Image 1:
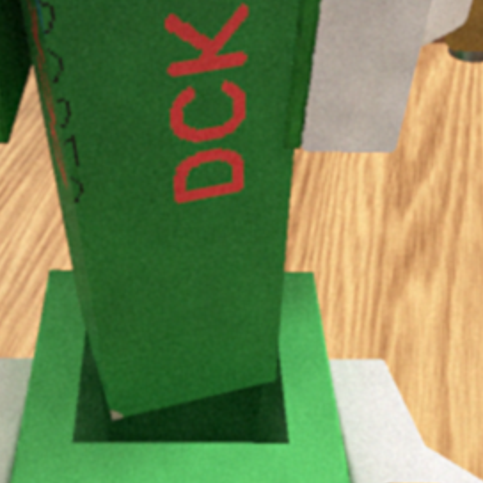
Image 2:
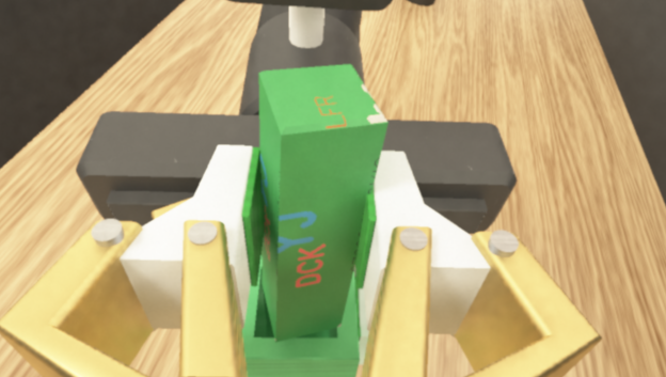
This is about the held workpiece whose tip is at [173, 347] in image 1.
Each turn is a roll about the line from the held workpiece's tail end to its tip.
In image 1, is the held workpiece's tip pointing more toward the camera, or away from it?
away

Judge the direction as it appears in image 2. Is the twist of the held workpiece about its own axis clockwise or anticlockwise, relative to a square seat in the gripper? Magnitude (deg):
17° anticlockwise

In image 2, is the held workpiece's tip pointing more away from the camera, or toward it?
away

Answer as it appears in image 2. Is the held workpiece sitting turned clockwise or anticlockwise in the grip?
anticlockwise
